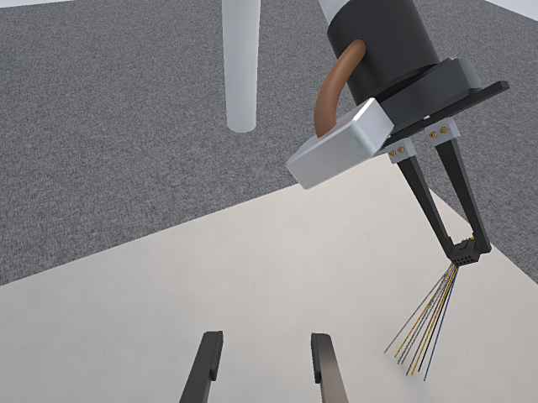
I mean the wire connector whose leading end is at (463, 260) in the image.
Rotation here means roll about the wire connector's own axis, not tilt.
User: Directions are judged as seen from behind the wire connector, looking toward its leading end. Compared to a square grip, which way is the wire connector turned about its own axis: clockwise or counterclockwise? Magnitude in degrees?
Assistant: Clockwise, 7.5°
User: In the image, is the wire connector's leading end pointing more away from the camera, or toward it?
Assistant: Toward
